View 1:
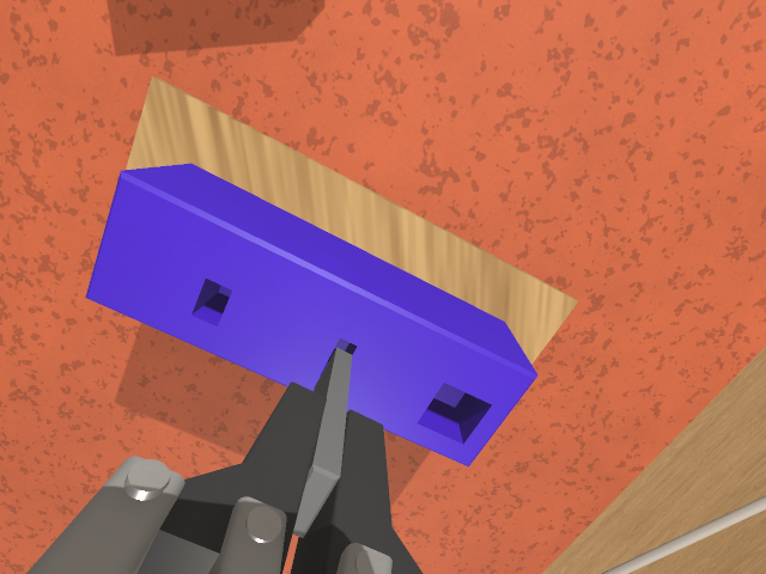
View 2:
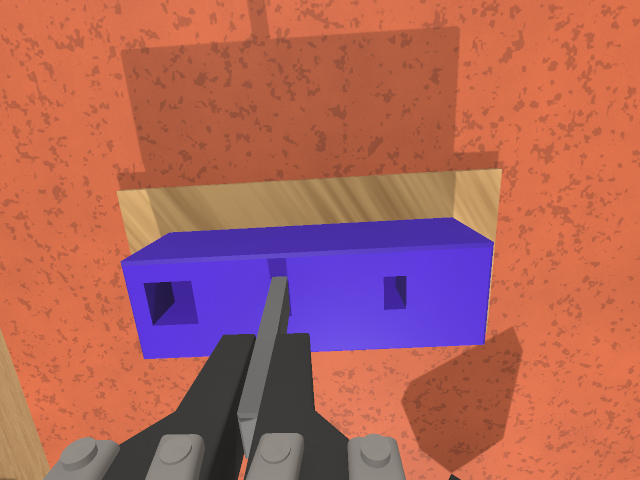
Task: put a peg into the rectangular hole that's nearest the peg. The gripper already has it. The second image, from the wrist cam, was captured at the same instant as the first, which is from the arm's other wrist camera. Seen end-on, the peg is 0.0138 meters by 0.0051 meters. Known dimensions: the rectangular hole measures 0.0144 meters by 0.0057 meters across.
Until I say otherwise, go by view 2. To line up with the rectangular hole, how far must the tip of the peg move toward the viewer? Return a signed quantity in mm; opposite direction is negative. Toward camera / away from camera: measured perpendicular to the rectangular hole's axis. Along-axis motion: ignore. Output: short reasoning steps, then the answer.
View 2: leading end at x=281, y=292, rectangular hole at x=282, y=298
View 1: leading end at x=333, y=369, rectangular hole at x=338, y=361
Let g be the gap along the axis, d the offset away from view 2's camera, and s the offset to the right in view 2
s ≈ -0.8 mm
In view 2 it looks -1.8 mm out along the axis: 0.46 g + 0.89 d + 0.01 s = -1.8
In view 1 it looks 2.7 mm out along the axis: 0.52 g - 0.73 d - 0.45 s = 2.7
Solving: g = 1.0 mm, d = -2.5 mm
Answer: -2.5
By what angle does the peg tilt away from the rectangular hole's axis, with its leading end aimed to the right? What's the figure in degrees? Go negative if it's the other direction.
-3
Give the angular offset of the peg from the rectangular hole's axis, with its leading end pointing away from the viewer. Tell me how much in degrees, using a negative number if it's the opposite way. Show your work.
If it were straight, the peg would be seen about 26° from end-on
It's seen about 34° from end-on
Its rear end leans 34 - 26 = 8° away from the viewer, so its leading end points toward the viewer
Answer: -8
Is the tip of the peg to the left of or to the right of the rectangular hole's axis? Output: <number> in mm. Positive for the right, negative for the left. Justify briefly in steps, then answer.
Leading end at x=281, y=292, rectangular hole at x=282, y=298
Gap along the axis ≈ 1.0 mm
Pushed straight in, it lands at x=281, y=291
Its miss has a component of 2.2 px to the left
Scale that way ≈ 2.83 px/mm
Offset = 2.2 / 2.83 = 0.8 mm
Answer: -0.8
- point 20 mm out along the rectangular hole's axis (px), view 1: x=328, y=401
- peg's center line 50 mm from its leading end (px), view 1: x=310, y=488
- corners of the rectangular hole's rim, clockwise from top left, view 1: x=340, y=338, x=357, y=346, x=336, y=383, x=319, y=375
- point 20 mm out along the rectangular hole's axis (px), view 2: x=274, y=328
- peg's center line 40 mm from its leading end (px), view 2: x=263, y=384
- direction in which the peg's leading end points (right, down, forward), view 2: [0.00, -0.41, 0.91]
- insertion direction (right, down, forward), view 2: [0.01, -0.28, 0.96]
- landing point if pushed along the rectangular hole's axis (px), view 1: x=334, y=367
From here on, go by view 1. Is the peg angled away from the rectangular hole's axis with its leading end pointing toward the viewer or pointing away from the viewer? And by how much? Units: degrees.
away, 8°
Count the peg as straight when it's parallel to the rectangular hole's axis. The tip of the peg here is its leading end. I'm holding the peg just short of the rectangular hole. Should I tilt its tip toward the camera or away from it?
Toward the camera.
